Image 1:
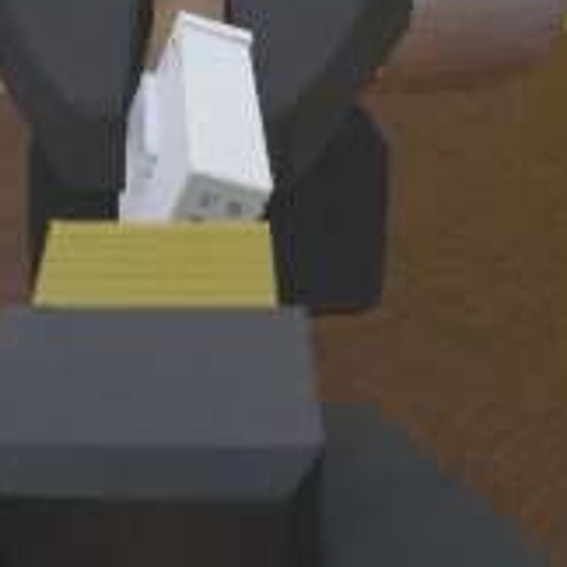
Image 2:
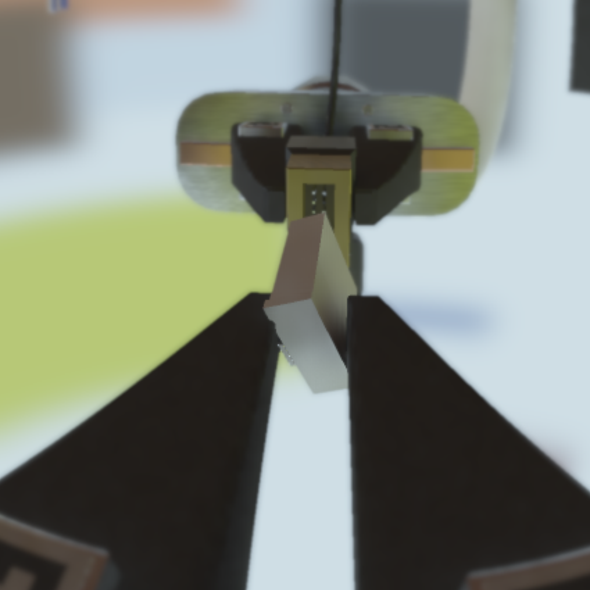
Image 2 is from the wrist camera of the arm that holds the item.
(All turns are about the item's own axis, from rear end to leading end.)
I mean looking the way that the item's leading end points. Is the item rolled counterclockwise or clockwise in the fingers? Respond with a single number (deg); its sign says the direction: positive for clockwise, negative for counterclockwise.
-20

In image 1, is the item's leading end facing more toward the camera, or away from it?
Toward

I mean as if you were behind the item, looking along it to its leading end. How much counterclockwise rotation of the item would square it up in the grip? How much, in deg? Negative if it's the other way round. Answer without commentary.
-20
